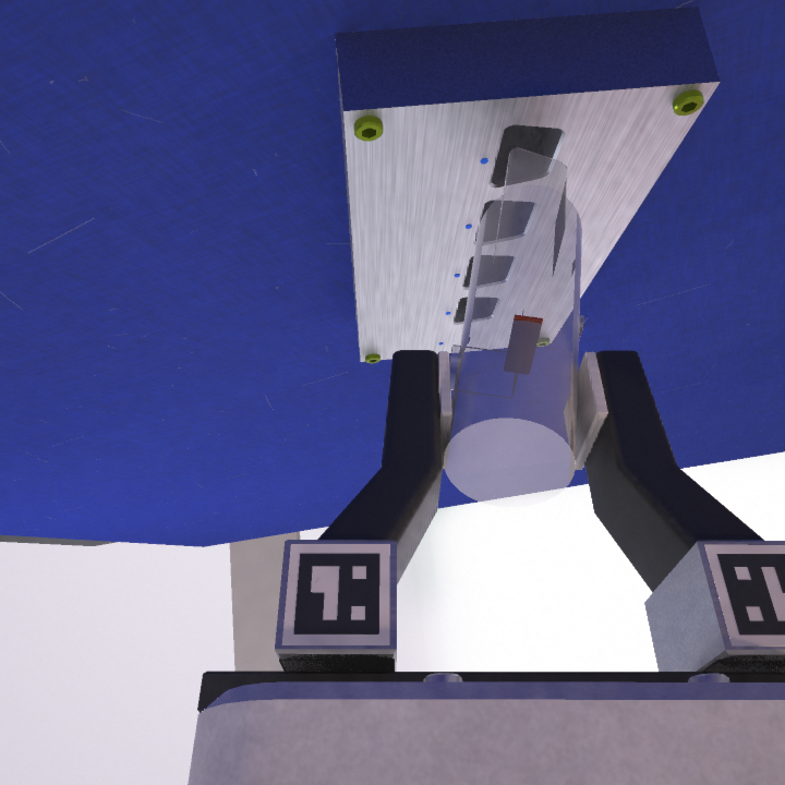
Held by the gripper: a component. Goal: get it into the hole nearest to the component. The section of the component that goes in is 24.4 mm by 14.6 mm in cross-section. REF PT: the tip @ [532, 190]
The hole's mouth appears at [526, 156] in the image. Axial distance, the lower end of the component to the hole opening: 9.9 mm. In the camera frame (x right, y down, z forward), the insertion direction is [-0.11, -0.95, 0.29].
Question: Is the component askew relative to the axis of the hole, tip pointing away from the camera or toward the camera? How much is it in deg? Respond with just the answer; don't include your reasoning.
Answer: away, 24°
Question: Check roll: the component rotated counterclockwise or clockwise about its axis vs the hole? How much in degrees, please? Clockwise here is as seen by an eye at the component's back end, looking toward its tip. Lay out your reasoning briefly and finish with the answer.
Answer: Across its tip, its midline runs from [505, 187] to [560, 193]
Matched to the hole, that would run from [505, 186] to [560, 193]
So it's rolled about 2° counterclockwise
So: counterclockwise, 2°
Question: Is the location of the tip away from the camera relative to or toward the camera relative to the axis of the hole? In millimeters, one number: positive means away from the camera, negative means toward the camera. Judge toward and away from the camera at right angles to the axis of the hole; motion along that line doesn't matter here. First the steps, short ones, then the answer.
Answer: Tip at [532, 190], hole at [526, 156]
Gap along the axis ≈ 9.9 mm
Pushed straight in, it lands at [526, 156]
Its miss has a component of 0.2 px away from the camera
Scale that way ≈ 2.21 px/mm
Offset = 0.2 / 2.21 = 0.1 mm
So: 0.1
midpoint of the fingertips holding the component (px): [509, 382]
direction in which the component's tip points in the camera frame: [0.17, -0.79, 0.59]
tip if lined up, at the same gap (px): [532, 189]
